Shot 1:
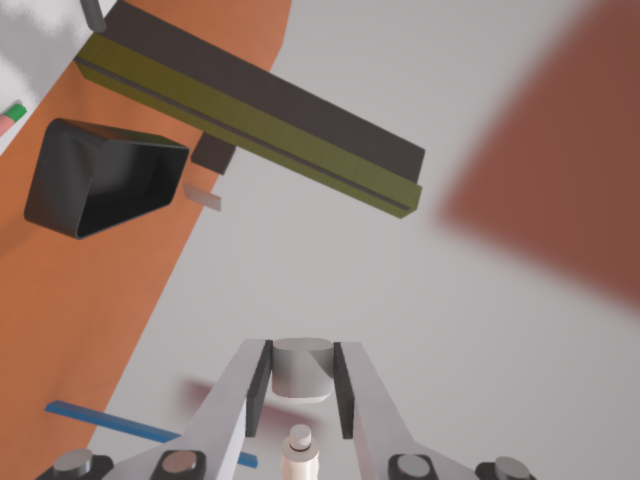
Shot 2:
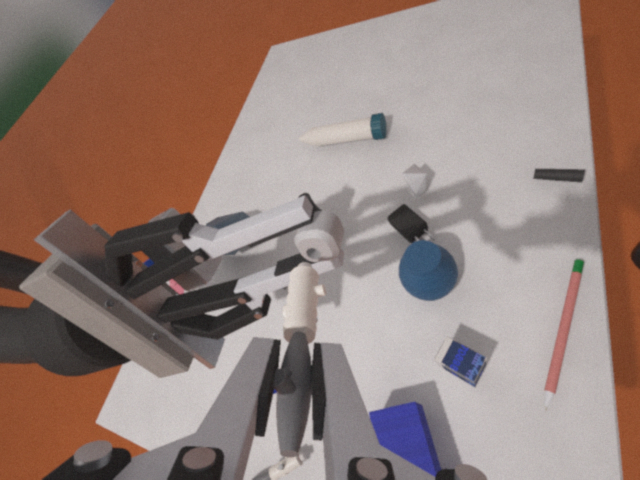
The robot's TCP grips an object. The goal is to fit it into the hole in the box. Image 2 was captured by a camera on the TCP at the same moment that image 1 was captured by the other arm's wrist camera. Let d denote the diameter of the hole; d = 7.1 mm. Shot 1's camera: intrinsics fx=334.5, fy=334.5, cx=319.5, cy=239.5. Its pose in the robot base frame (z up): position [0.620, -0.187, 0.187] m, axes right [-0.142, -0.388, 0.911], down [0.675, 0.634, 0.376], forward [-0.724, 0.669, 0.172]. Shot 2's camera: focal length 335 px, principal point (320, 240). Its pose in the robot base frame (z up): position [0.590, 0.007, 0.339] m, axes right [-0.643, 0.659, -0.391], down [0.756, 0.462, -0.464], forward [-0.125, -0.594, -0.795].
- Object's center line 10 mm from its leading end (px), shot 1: (299, 459)
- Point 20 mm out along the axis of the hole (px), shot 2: (301, 287)

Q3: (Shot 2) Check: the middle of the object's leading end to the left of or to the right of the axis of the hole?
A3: Left

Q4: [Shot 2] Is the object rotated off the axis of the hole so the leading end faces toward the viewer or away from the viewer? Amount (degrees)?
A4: 10° away

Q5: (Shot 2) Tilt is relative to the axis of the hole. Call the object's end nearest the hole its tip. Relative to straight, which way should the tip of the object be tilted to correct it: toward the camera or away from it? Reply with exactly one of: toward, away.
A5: toward
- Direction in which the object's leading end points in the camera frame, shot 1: [0.03, -0.99, -0.15]
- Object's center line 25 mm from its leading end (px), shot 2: (301, 312)
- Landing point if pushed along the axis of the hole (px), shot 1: (301, 397)

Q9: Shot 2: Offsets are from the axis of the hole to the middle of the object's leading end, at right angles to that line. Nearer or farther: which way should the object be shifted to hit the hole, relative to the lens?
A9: Farther

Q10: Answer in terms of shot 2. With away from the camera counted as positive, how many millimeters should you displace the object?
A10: 0.9 mm
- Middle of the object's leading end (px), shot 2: (305, 267)
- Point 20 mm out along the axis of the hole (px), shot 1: (294, 464)
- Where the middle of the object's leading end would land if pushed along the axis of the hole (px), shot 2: (311, 251)
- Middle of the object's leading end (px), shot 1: (300, 431)
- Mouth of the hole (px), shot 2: (313, 253)
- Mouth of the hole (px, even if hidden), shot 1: (296, 396)

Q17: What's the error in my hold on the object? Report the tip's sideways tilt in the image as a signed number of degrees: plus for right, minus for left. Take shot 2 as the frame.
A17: -10°
